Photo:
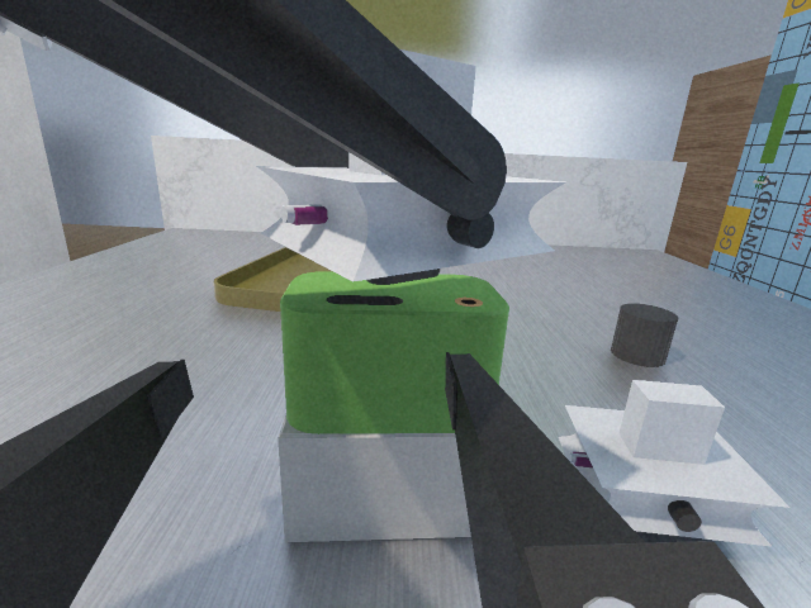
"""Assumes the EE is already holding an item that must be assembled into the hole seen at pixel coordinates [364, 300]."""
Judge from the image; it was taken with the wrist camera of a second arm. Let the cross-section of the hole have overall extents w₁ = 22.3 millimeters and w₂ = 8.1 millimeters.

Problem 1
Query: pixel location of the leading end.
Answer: (403, 277)

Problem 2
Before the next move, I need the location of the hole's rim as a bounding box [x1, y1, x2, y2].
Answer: [326, 295, 403, 305]

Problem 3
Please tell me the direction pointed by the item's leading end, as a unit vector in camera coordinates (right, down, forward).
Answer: [-0.05, 0.94, 0.34]

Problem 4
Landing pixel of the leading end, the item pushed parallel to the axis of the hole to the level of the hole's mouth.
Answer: (401, 316)

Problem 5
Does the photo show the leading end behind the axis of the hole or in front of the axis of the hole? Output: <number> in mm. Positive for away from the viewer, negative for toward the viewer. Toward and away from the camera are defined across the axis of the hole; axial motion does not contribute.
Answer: -12.0

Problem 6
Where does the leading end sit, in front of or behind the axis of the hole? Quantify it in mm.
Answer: In front, 12.0 mm

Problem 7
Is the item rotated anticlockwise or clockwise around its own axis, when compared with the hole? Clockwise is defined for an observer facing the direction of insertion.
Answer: Anticlockwise

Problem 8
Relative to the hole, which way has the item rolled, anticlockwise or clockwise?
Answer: Anticlockwise

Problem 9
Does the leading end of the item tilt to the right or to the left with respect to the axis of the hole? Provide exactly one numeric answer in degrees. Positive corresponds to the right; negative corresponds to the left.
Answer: 0.0
